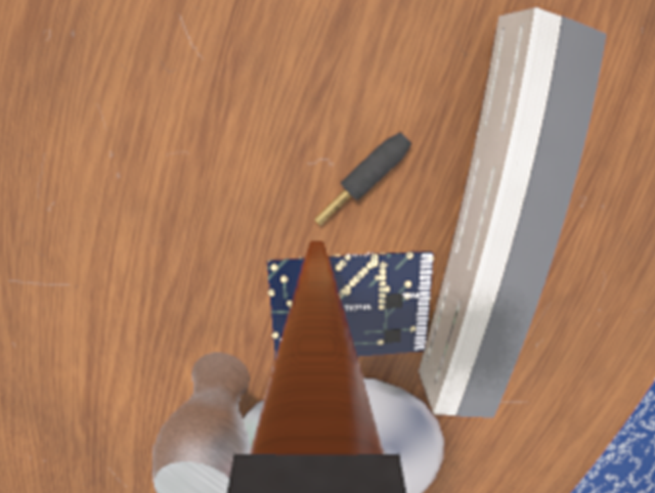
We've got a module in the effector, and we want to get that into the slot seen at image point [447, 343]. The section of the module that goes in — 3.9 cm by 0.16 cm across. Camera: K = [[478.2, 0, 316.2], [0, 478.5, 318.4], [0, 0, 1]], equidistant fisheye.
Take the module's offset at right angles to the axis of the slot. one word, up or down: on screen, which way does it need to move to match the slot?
down

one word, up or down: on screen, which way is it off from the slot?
up

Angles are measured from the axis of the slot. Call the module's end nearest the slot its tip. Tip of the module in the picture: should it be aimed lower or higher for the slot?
lower

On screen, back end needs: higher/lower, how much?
Higher, 10°

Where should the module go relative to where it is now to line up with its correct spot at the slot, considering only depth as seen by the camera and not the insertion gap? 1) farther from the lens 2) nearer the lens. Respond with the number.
1

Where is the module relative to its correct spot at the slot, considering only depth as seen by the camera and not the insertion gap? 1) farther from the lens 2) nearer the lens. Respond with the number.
2

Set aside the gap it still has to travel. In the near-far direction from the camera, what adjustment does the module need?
Move it farther from the camera.
